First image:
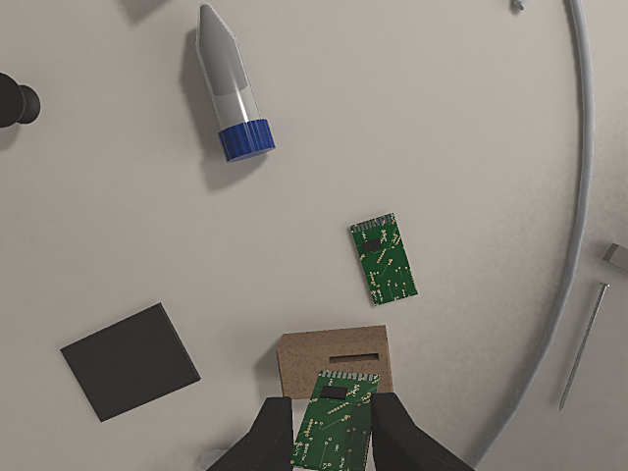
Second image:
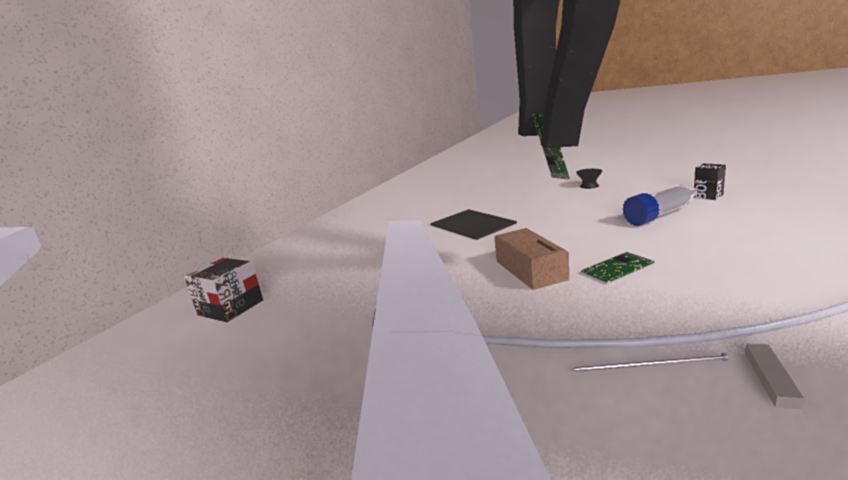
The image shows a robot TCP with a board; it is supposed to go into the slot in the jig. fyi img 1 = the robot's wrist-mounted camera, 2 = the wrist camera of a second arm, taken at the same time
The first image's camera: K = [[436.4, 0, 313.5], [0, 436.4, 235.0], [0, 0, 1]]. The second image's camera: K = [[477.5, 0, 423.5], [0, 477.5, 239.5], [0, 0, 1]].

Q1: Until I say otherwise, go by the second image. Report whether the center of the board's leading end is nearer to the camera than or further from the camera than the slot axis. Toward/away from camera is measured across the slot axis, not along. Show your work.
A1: The second image: leading end at (560, 178), slot at (544, 244)
The first image: leading end at (349, 373), slot at (353, 358)
Let g be the gap along the axis, d the offset away from the second image's camera, and s the offset to the right in the second image
s ≈ 12.5 mm
In the second image it looks 43.0 mm out along the axis: 0.93 g + 0.38 d - 0.01 s = 43.0
In the first image it looks -1.2 mm across the axis (right is positive): -0.93 d + 0.38 s = -1.2
Solving: g = 43.8 mm, d = 6.4 mm
=> further
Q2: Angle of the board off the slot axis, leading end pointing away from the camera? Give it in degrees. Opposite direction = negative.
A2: -3
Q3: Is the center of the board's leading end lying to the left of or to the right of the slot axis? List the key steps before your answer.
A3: Leading end at (560, 178), slot at (544, 244)
Gap along the axis ≈ 43.9 mm
Pushed straight in, it lands at (563, 240)
Its miss has a component of 18.9 px to the right
Scale that way ≈ 1.51 px/mm
Offset = 18.9 / 1.51 = 12.5 mm
=> right
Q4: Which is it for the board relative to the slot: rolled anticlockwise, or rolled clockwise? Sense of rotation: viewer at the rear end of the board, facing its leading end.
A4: clockwise
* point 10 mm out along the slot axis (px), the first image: (352, 367)
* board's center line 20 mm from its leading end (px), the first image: (340, 410)
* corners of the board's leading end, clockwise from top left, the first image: (320, 369), (379, 374), (379, 377), (320, 372)
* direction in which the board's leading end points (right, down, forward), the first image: [0.24, -0.36, 0.90]
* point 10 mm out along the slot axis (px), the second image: (543, 230)
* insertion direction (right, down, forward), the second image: [0.14, 0.93, 0.35]
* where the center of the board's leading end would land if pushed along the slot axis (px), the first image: (351, 331)
